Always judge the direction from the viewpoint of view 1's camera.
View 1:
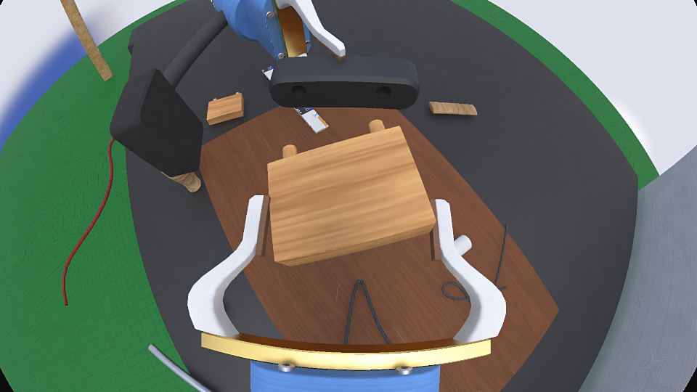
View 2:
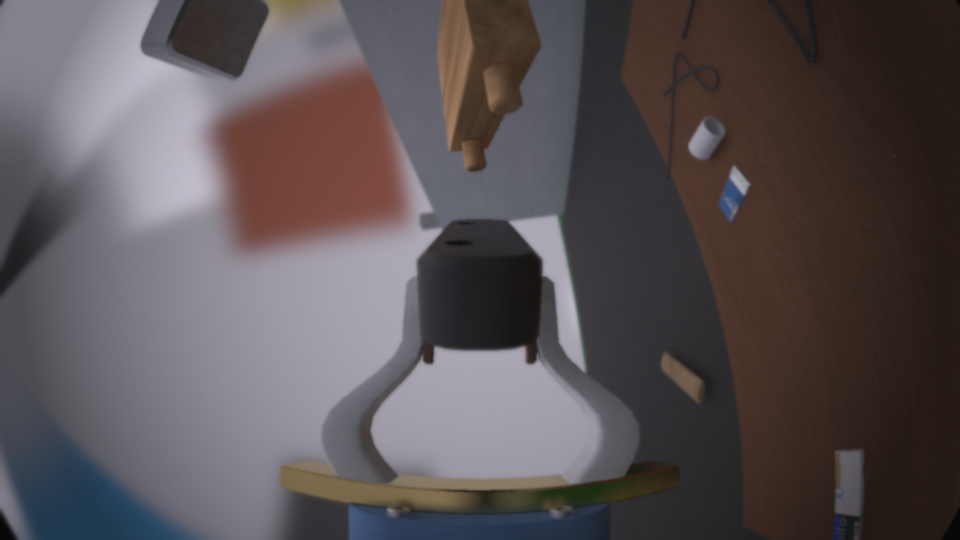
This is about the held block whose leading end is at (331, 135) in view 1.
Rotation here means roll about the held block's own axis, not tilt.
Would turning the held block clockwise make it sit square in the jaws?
yes
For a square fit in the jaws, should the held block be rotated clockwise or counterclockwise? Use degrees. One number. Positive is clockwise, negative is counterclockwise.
11
